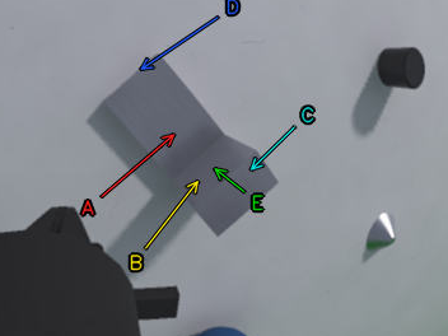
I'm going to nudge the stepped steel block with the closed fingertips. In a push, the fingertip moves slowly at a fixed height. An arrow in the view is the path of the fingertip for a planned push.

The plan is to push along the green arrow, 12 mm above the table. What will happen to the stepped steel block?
It slides along with almost no turn.
